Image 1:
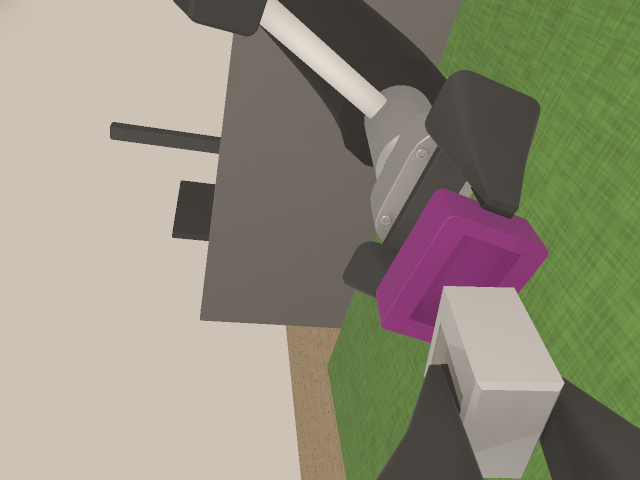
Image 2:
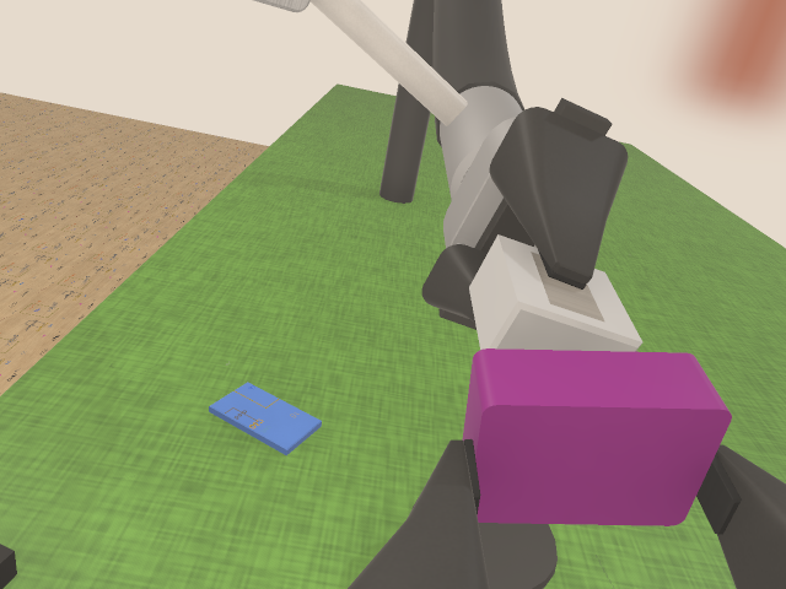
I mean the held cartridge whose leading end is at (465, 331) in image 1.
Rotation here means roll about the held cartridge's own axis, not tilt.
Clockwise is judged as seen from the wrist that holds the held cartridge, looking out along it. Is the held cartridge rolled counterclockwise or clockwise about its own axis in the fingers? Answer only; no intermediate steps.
Clockwise
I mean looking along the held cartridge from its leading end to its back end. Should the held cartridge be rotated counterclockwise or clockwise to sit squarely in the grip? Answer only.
Clockwise
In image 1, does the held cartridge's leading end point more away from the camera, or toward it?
Away
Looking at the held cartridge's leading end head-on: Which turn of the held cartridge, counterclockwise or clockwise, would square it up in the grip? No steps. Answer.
Clockwise
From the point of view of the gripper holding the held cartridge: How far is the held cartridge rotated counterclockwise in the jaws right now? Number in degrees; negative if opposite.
-2
